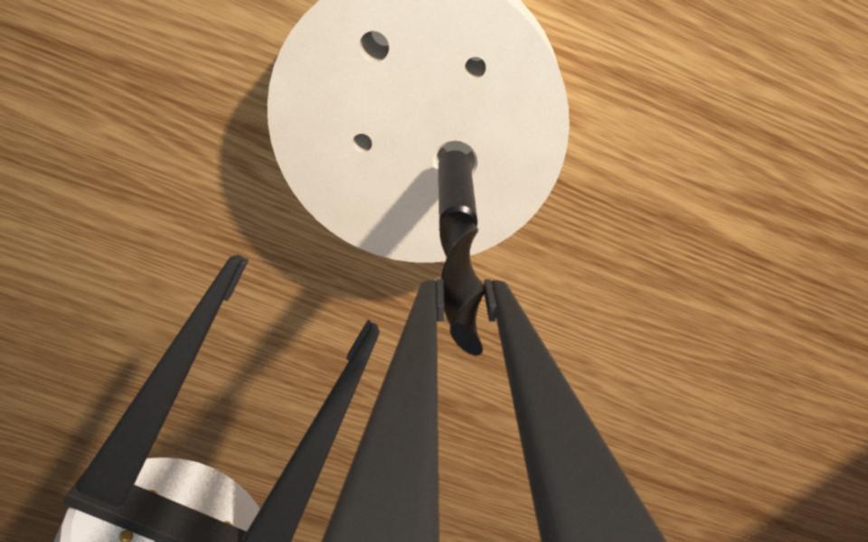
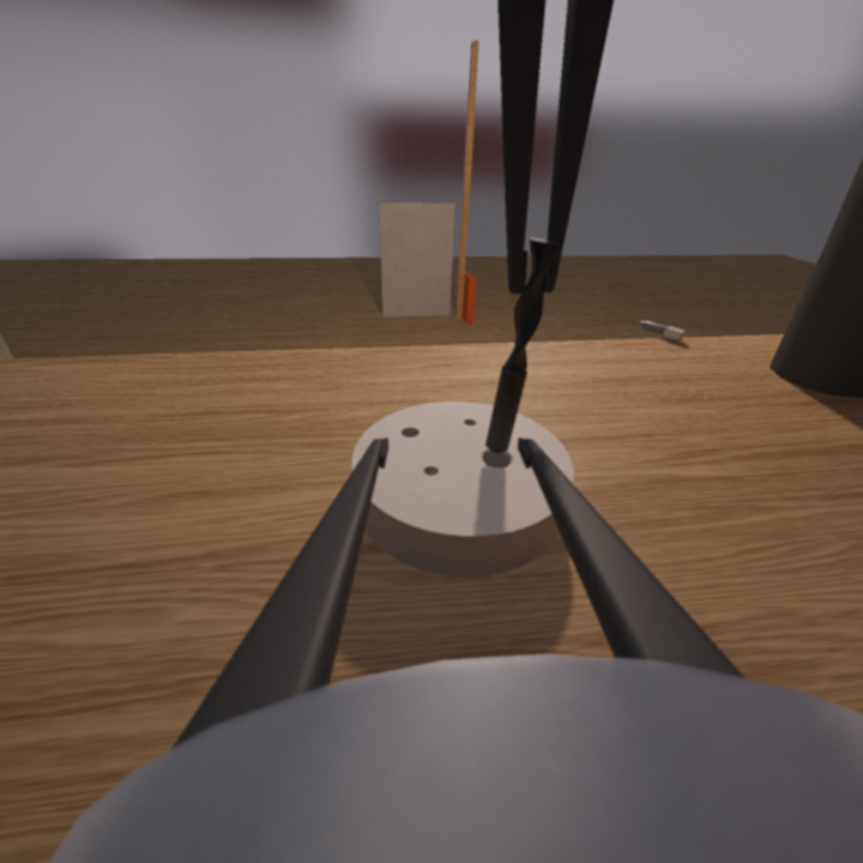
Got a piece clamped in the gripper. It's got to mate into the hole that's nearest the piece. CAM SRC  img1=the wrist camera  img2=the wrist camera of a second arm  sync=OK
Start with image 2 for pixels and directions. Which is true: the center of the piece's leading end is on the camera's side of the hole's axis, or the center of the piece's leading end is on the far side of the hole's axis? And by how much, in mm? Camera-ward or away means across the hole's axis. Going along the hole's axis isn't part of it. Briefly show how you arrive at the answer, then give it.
Image 2: leading end at (496, 447), hole at (497, 458)
Image 1: leading end at (454, 164), hole at (455, 162)
Let g be the gap along the axis, d the offset away from image 2's camera, and s the offset to the right in image 2
s ≈ -0.9 mm
In image 2 it looks 5.0 mm out along the axis: 0.81 g + 0.59 d = 5.0
In image 1 it looks 0.8 mm out along the axis: 0.39 g - 0.77 d + 0.51 s = 0.8
Solving: g = 5.4 mm, d = 1.1 mm
Answer: far side, 1.1 mm

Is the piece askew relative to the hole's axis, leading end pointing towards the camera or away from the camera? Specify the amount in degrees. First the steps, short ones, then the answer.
Leading end at (496, 447)
50 mm back along its center line: (518, 353)
If it were straight, that would be at (508, 353)
The difference has a component of 1.6 px away from the camera
At about 0.92 px/mm, that's 1.6 / 0.92 = 1.7 mm
Its tail end leans asin(1.7 / 50) = 2° that way, so its leading end points towards the camera
Answer: towards, 2°

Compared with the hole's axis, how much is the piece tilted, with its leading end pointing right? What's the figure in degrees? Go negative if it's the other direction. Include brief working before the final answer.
Leading end at (496, 447)
50 mm back along its center line: (518, 353)
If it were straight, that would be at (508, 353)
The difference has a component of 10.1 px right
At about 2.34 px/mm, that's 10.1 / 2.34 = 4.3 mm
Its tail end leans asin(4.3 / 50) = 5° that way, so its leading end points left
Answer: -5
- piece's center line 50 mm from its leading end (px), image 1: (459, 236)
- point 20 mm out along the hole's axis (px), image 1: (451, 185)
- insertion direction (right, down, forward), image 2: [-0.02, 0.83, 0.55]
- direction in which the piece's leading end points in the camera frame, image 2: [-0.11, 0.84, 0.53]
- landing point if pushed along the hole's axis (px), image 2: (495, 456)
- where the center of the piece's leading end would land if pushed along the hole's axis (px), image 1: (455, 158)
